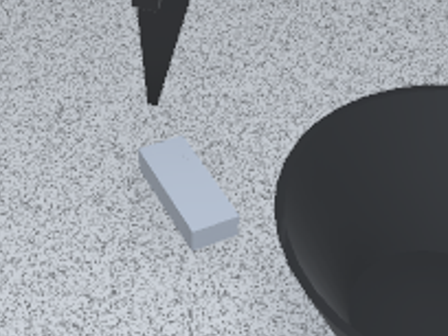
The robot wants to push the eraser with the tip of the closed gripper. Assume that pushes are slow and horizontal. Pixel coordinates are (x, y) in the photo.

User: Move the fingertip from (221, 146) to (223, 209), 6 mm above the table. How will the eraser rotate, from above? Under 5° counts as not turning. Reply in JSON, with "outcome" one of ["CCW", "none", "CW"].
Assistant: {"outcome": "CW"}
